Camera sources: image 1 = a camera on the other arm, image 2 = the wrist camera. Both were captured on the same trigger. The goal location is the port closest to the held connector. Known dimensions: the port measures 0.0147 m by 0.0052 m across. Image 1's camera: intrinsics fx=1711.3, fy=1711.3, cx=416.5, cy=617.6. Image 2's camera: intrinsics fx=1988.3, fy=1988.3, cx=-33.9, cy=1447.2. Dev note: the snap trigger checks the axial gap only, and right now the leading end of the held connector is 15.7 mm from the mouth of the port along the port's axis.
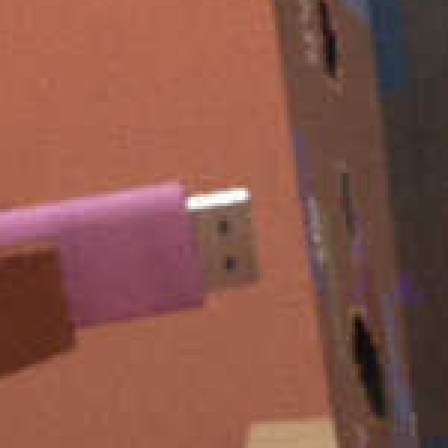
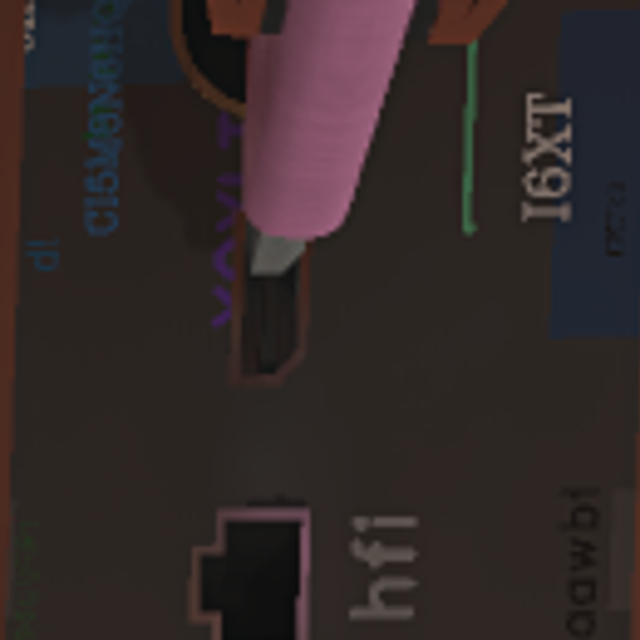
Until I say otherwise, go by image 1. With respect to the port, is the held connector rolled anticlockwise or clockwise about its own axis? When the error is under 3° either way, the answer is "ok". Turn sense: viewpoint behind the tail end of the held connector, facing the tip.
ok
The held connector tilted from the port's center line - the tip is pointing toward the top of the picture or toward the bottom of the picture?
Down
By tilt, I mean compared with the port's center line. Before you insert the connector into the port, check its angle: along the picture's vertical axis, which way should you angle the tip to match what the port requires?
Up
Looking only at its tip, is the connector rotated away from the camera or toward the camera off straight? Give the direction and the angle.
Toward the camera, 6°
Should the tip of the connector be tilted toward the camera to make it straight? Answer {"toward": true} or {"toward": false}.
{"toward": false}
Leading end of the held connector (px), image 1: [252, 235]
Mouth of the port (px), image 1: [349, 213]
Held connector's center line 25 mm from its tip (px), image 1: [90, 263]
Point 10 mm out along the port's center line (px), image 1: [287, 227]
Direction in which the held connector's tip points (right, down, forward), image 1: [0.97, -0.20, 0.13]
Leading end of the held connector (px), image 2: [279, 193]
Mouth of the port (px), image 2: [270, 297]
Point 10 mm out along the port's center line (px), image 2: [276, 233]
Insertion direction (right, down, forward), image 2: [0.10, 0.00, 0.99]
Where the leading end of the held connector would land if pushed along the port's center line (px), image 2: [270, 297]
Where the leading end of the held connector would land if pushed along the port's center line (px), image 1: [349, 213]
